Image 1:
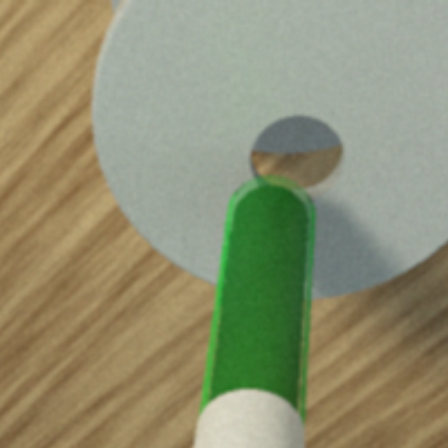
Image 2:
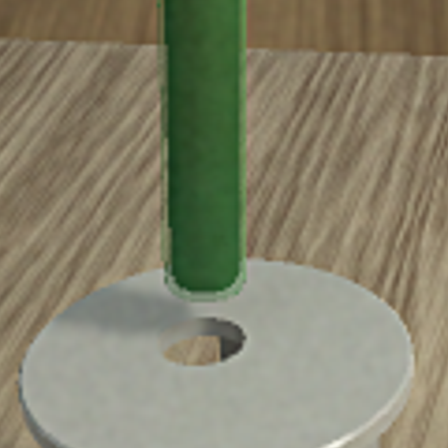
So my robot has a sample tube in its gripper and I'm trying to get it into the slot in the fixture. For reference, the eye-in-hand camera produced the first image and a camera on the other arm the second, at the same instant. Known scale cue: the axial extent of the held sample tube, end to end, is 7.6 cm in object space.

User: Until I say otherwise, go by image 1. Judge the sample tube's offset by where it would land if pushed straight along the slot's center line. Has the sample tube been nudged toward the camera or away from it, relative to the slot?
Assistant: Away from it
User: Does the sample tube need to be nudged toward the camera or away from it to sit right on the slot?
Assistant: Toward it
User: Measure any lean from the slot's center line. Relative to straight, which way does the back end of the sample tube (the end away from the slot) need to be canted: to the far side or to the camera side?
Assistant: Far side
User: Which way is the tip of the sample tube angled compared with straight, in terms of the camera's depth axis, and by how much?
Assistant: Away from the camera, 2°
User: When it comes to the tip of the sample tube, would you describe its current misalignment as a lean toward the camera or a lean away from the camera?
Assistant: Away
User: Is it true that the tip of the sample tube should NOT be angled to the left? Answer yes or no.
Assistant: no
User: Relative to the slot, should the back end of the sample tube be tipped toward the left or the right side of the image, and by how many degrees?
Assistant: Toward the right side, 4 degrees
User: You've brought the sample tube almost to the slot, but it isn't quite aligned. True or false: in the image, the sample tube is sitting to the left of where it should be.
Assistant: True
